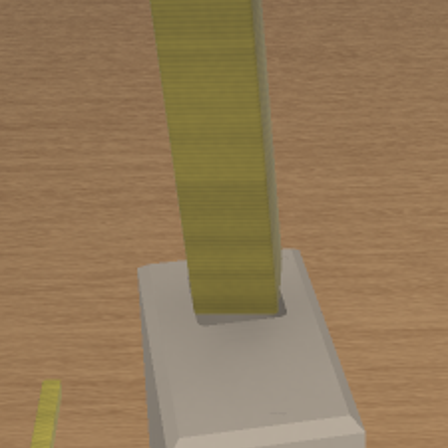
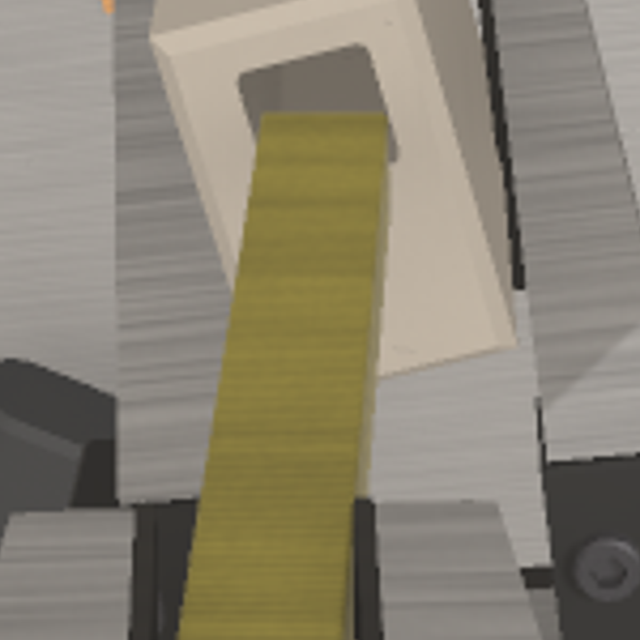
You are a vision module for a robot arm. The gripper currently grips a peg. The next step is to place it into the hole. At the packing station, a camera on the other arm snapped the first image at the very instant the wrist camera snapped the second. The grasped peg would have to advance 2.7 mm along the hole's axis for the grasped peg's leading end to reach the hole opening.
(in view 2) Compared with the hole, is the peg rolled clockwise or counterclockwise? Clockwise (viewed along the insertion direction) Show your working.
Across its tip, its midline runs from (263, 163) to (389, 165)
Matched to the hole, that would run from (266, 177) to (387, 152)
So it's rolled about 14° clockwise
So: clockwise
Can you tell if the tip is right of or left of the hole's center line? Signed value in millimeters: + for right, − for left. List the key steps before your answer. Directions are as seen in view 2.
Tip at (326, 164), hole at (318, 118)
Gap along the axis ≈ 2.7 mm
Pushed straight in, it lands at (327, 146)
Its miss has a component of 10.0 px right
Scale that way ≈ 14.69 px/mm
Offset = 10.0 / 14.69 = 0.7 mm
So: 0.7
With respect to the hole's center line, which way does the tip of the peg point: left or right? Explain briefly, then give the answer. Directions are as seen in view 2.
Tip at (326, 164)
30 mm back along its center line: (289, 478)
If it were straight, that would be at (314, 420)
The difference has a component of 22.1 px left
At about 17.69 px/mm, that's 22.1 / 17.69 = 1.2 mm
Its tail end leans asin(1.2 / 30) = 2° that way, so its tip points right
So: right
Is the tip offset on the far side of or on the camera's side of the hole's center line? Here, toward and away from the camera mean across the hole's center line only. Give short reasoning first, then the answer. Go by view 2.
View 2: tip at (326, 164), hole at (318, 118)
View 1: tip at (239, 285), hole at (236, 294)
Let g be the gap along the axis, d the offset away from view 2's camera, and s the offset to the right in view 2
s ≈ 0.7 mm
In view 2 it looks 3.0 mm out along the axis: 0.45 g + 0.89 d = 3.0
In view 1 it looks 0.8 mm out along the axis: 0.8 g - 0.59 d - 0.1 s = 0.8
Solving: g = 2.6 mm, d = 2.1 mm
So: far side
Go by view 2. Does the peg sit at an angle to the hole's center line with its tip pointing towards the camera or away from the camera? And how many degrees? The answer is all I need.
towards, 8 deg
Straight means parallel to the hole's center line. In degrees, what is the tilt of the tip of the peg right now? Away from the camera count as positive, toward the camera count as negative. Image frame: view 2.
-8°
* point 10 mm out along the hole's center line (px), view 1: (234, 214)
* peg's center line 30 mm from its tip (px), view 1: (212, 39)
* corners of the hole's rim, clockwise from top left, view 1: (186, 273), (271, 263), (288, 316), (198, 326)
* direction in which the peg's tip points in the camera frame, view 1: [0.07, 0.80, 0.60]
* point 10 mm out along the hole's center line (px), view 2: (314, 190)
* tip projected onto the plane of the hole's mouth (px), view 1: (239, 306)
